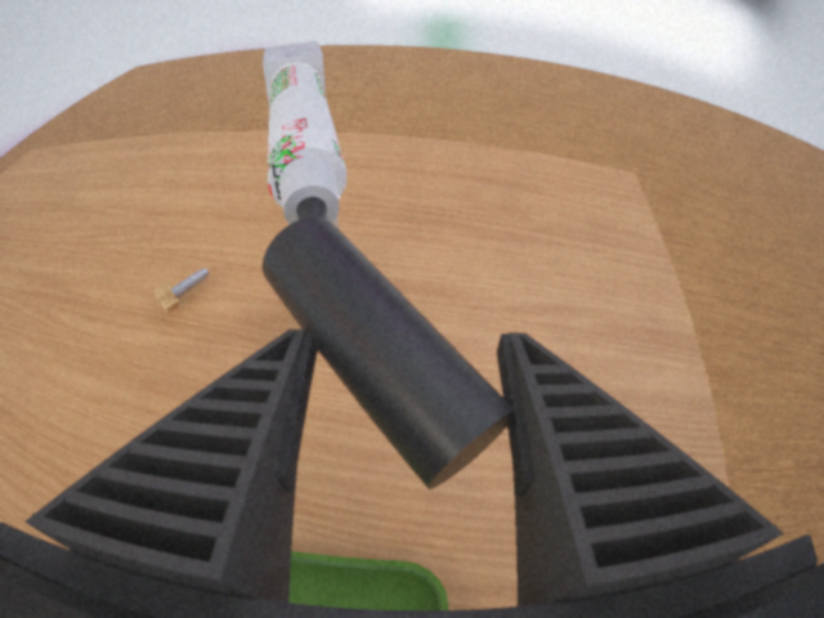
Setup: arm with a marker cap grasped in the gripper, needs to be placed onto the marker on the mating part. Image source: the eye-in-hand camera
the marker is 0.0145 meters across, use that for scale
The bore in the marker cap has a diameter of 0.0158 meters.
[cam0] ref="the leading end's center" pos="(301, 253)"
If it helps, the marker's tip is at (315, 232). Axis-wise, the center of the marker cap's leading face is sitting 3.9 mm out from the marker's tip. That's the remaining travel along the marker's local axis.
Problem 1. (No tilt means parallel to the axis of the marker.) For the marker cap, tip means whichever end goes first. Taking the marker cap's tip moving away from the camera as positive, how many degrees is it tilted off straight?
-5°
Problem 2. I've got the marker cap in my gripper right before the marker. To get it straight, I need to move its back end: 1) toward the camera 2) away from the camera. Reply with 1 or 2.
1
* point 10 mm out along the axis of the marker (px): (319, 261)
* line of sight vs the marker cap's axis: 48°
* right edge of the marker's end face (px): (324, 230)
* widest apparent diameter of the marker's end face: 20 px
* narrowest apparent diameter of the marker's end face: 16 px
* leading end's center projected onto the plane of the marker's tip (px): (299, 242)
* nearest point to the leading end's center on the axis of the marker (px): (316, 243)
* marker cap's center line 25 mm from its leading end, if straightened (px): (312, 344)
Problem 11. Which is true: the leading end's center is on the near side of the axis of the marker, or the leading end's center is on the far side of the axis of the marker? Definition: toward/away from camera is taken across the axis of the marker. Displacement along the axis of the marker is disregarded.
far side
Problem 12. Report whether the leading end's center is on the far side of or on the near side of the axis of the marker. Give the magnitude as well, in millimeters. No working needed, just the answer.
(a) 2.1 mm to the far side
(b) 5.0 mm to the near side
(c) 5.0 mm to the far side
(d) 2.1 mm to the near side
a
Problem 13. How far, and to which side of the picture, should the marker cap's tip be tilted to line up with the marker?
24° to the right
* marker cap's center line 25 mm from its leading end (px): (368, 332)
